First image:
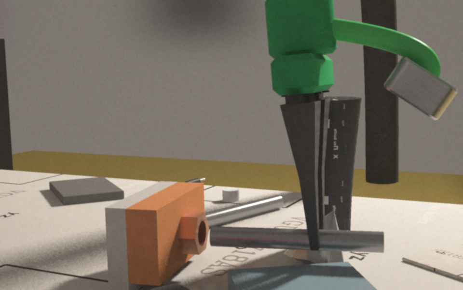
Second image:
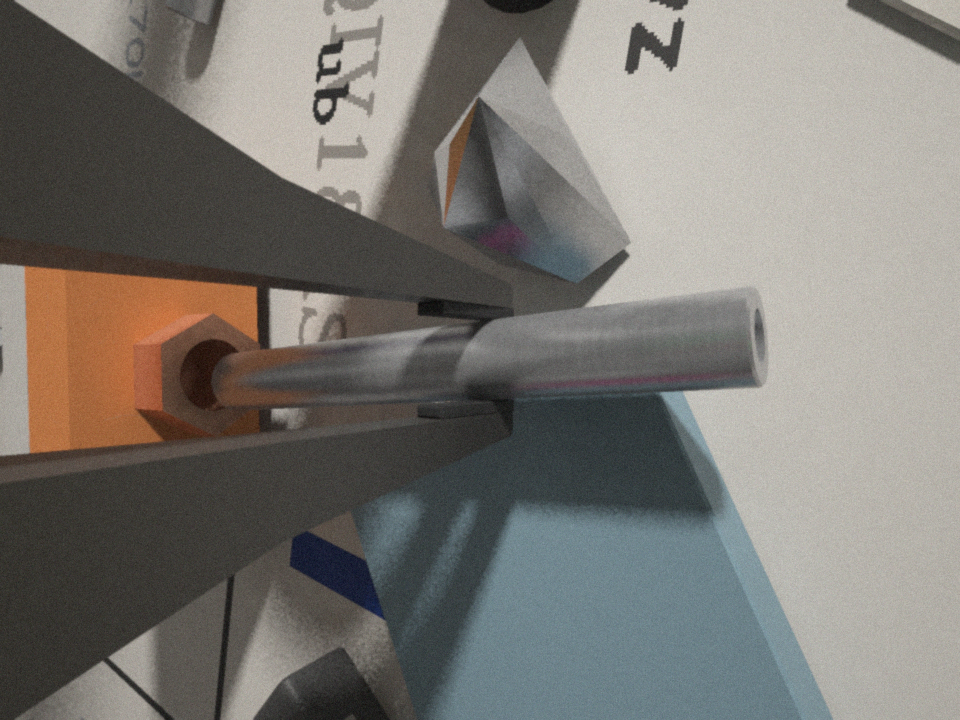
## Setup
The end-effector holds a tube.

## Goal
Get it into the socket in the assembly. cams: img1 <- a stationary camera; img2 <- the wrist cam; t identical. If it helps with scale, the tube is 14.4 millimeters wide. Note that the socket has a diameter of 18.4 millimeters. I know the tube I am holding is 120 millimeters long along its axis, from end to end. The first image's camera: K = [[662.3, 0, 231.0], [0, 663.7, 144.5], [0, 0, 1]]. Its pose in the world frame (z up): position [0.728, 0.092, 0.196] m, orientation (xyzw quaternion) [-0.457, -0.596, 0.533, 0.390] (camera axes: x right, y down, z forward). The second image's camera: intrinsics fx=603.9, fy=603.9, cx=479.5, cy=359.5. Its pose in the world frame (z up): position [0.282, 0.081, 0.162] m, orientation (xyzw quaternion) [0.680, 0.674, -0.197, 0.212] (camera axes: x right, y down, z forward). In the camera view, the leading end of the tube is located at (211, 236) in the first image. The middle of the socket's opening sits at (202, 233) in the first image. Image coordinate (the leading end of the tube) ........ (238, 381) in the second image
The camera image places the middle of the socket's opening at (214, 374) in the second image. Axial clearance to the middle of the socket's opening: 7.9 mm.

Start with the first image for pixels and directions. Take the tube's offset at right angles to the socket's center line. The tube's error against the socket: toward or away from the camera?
Toward

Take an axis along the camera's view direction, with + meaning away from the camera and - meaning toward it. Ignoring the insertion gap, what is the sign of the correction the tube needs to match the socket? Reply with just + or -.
+

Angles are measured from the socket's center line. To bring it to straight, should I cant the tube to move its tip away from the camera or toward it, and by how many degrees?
Tip away from the camera, 3.9°

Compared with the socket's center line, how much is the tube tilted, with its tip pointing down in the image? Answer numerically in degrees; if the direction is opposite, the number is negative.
1.2

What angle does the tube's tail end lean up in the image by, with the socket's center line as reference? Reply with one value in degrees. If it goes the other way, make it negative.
1.2
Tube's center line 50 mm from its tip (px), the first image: (281, 238)
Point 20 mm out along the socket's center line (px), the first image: (228, 234)
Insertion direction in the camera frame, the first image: [-0.96, -0.01, 0.28]
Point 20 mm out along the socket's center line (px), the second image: (264, 375)
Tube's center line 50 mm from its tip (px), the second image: (387, 368)
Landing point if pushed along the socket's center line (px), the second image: (219, 381)
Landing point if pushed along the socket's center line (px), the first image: (201, 235)
